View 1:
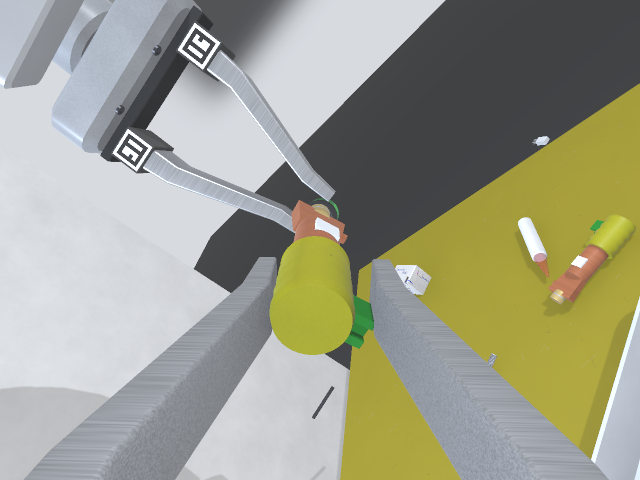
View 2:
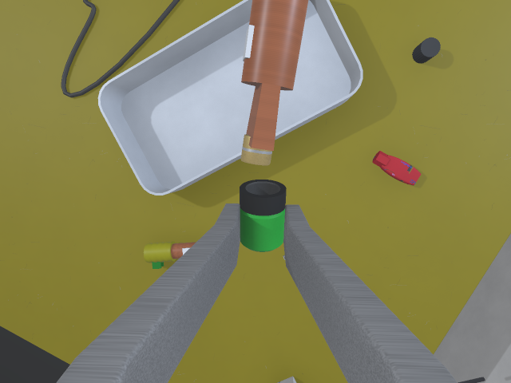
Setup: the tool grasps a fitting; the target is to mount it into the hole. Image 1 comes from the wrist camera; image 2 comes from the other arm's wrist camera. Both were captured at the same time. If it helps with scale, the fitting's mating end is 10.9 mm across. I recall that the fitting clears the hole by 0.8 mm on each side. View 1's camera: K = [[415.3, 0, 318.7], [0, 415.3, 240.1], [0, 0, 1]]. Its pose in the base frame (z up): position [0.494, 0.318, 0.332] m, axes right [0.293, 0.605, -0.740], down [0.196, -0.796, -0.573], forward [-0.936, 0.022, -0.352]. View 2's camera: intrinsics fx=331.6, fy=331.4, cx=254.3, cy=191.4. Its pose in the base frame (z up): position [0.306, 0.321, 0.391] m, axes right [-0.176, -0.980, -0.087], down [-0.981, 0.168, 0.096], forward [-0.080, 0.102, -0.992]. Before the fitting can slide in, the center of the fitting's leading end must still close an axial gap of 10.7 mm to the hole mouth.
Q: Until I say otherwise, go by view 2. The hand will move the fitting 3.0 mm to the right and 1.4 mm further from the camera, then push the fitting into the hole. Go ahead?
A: No. Tilt the fitting's rear end 8° to the left and 10° nearer to the camera, pivoting on its tip. Then make that move, and slide it straight in.
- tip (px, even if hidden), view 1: [318, 214]
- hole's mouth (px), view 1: [319, 218]
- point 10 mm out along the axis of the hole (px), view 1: [317, 221]
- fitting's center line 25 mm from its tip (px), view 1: [317, 233]
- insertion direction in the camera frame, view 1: [0.08, -0.17, 0.98]
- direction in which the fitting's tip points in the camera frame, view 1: [0.02, -0.38, 0.93]
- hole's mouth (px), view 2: [262, 187]
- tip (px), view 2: [255, 162]
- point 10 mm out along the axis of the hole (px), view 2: [263, 163]
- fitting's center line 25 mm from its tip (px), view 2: [266, 91]
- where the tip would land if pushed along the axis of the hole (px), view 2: [254, 189]
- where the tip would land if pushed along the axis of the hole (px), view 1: [320, 212]
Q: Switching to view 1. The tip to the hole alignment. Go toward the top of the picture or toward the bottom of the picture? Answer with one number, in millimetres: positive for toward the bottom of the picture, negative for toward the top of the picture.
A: 3.3
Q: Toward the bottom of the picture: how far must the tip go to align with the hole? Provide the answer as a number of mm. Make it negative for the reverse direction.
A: 3.3
